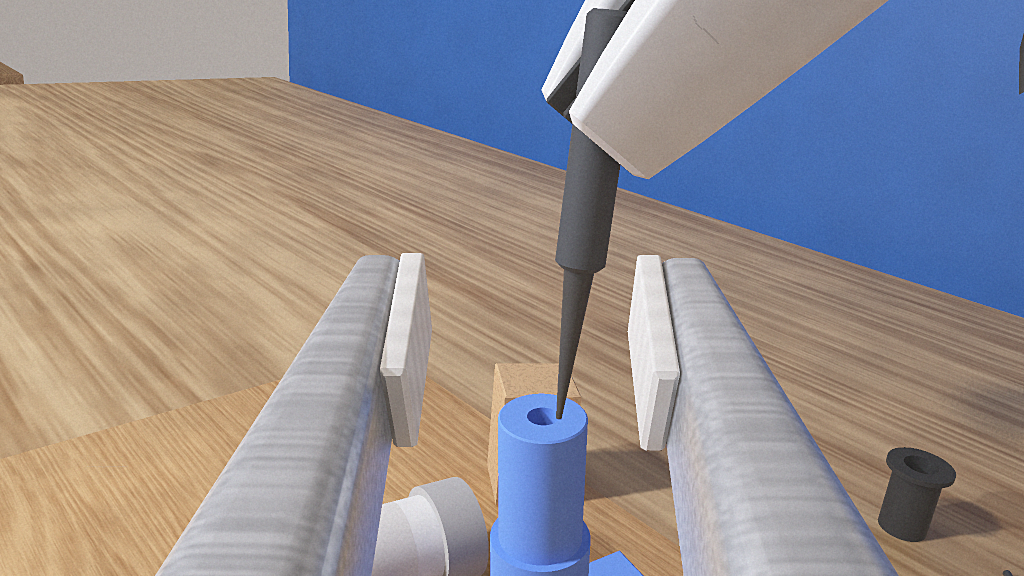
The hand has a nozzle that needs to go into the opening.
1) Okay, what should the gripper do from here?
Swing the nozzle's tail end 5° left and 6° to the near side, pivoting on its tip. Move the nozzle 3 mm left and 11 mm to the far side. Then push it straight in.
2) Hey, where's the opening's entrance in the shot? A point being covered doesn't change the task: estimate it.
(543, 416)
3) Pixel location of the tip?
(558, 418)
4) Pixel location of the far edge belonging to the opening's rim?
(543, 407)
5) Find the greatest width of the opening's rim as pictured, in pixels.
32 px
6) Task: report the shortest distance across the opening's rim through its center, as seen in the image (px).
18 px
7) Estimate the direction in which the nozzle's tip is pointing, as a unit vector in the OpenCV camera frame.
[-0.11, 0.95, 0.31]
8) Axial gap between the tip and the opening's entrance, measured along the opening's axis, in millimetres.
7 mm
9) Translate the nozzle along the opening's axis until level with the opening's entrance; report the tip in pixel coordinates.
(557, 446)
